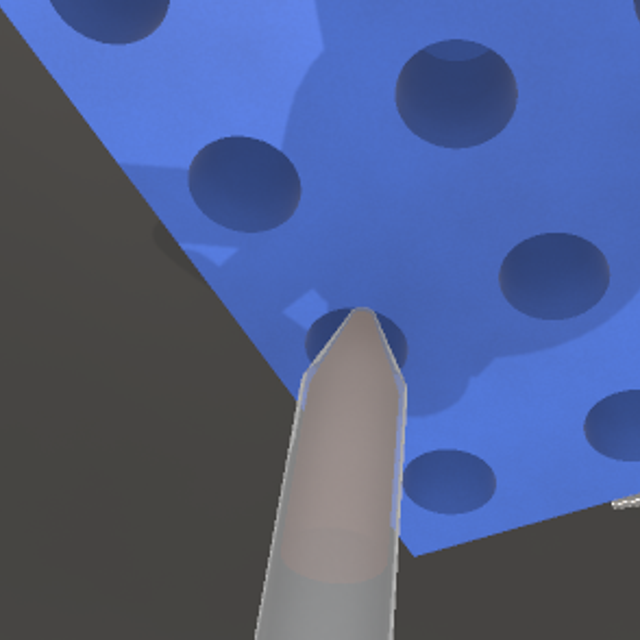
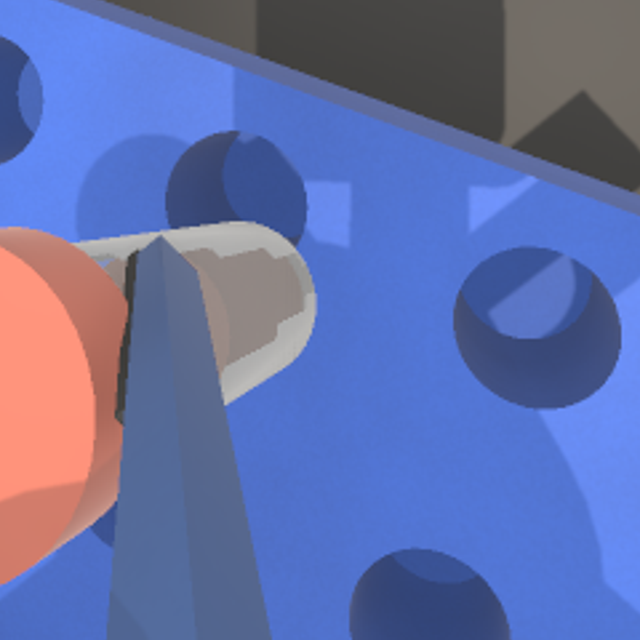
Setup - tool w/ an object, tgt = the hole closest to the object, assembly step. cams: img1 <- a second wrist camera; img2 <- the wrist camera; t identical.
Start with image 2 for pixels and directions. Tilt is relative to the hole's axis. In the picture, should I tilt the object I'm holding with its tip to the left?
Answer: Yes
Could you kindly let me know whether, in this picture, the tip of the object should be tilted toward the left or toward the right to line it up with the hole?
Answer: The tip should be tilted toward the left.
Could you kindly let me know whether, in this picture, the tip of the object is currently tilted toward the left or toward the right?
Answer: The tip is tilted toward the right.
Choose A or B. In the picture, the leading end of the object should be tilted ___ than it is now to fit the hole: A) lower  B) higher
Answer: B
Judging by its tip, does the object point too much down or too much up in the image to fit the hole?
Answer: down
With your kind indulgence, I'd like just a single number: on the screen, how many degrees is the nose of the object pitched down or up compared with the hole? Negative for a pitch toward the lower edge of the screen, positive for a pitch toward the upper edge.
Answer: -5°
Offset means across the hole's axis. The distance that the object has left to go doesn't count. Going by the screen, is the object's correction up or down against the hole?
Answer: The correction is up on the screen.
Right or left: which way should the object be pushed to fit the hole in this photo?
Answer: It should be pushed to the left.
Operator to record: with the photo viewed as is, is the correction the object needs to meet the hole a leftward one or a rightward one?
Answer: Leftward
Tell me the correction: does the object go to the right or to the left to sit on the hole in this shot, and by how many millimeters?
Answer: To the left, 7.5 millimeters
